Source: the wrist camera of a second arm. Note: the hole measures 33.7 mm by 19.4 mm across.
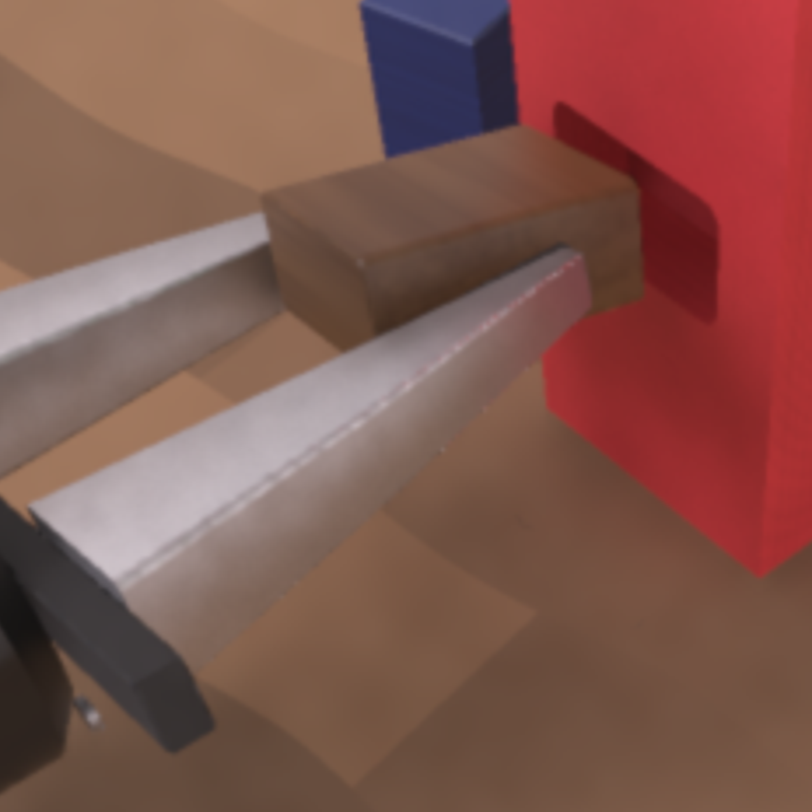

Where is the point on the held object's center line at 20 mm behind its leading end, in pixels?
(458, 246)
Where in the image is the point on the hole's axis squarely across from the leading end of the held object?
(611, 228)
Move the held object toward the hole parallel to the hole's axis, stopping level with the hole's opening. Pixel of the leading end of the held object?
(606, 197)
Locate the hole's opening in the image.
(635, 214)
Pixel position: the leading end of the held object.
(583, 210)
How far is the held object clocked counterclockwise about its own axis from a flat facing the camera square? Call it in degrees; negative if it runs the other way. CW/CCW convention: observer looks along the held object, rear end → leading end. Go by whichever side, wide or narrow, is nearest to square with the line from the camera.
-23
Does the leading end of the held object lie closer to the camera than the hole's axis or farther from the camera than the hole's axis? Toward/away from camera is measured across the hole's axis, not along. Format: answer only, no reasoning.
Farther
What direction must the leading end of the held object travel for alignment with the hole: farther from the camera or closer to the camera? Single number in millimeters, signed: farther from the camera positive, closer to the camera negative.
-4.6
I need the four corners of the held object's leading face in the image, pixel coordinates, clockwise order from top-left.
(522, 120), (639, 181), (646, 303), (534, 236)
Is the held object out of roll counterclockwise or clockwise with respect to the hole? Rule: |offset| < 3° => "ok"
Counterclockwise
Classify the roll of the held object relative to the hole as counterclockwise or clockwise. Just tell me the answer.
Counterclockwise
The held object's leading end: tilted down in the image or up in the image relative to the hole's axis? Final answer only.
Down
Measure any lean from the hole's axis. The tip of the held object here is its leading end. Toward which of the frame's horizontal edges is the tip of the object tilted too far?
Toward the bottom edge
